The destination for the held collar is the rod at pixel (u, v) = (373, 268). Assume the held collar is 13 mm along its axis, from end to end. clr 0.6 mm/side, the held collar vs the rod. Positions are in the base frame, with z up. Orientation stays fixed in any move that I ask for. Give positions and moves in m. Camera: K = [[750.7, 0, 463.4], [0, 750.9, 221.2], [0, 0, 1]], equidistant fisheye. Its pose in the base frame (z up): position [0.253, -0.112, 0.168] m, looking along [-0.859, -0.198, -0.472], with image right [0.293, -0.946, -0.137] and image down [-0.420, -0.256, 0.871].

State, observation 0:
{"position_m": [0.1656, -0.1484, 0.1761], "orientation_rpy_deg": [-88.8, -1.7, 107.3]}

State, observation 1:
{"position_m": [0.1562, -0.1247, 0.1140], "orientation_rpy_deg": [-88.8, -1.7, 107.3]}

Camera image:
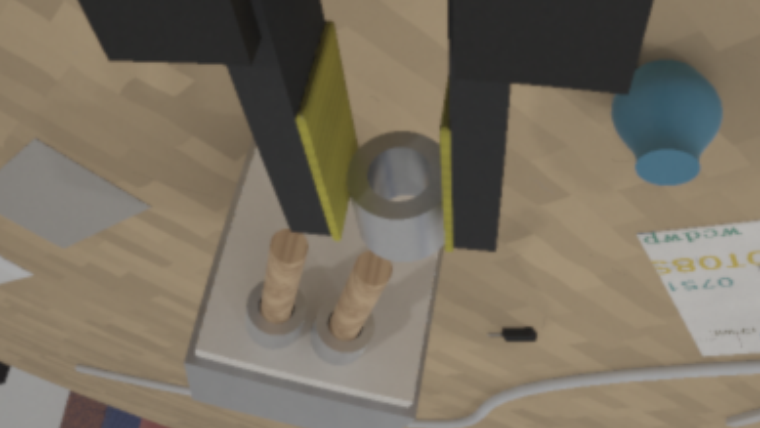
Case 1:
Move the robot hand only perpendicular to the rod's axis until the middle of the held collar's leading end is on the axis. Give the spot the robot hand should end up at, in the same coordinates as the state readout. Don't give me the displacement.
[0.1562, -0.1254, 0.1071]
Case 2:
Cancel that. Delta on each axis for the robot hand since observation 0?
[-0.0094, 0.0237, -0.0621]
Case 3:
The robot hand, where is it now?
[0.1562, -0.1247, 0.1140]
